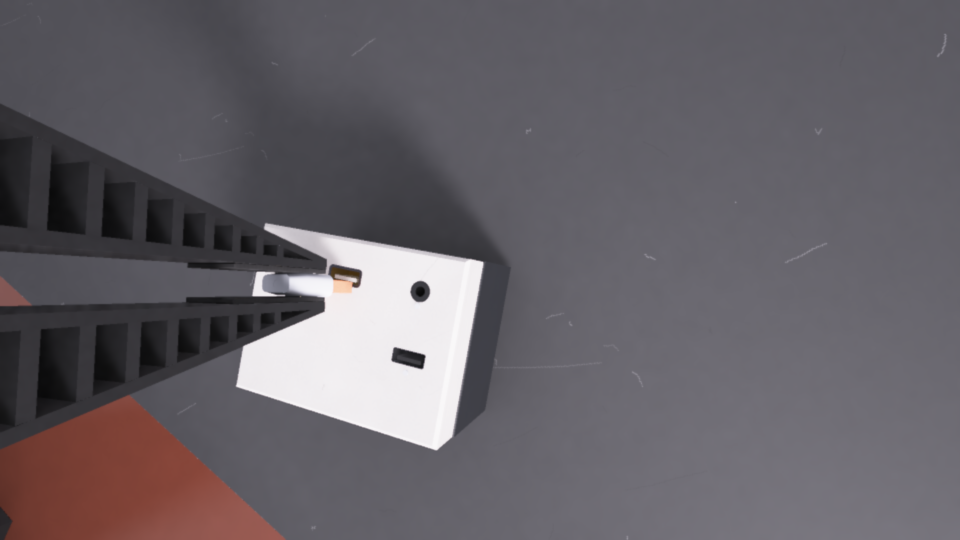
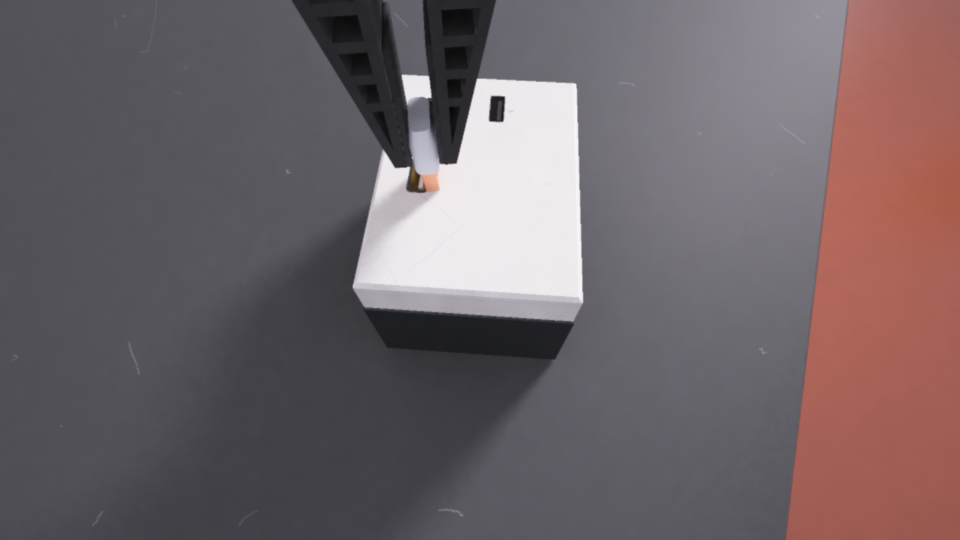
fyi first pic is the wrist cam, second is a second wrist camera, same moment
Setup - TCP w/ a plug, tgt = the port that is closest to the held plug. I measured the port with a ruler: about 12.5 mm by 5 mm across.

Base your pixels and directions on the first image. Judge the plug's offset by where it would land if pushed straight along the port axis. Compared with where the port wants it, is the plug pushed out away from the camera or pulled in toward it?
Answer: Pushed out
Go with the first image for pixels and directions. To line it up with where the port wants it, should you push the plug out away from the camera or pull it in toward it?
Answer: Pull in
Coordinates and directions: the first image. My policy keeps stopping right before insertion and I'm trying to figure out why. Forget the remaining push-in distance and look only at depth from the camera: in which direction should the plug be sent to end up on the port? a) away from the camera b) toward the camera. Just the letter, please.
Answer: b
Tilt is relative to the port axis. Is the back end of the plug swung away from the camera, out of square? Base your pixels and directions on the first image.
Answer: Yes
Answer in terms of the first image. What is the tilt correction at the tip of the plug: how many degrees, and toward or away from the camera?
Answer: 5° away from the camera
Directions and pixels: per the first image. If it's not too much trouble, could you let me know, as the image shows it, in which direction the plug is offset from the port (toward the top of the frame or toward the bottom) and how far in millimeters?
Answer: Toward the bottom of the frame, 4 mm
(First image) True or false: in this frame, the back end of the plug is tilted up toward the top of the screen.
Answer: True
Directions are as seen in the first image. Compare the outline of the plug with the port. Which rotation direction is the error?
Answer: Counterclockwise
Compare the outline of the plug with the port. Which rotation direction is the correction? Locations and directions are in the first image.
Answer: Clockwise
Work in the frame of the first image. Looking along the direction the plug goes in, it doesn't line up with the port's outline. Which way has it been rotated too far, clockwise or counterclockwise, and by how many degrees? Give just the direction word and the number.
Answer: counterclockwise 9
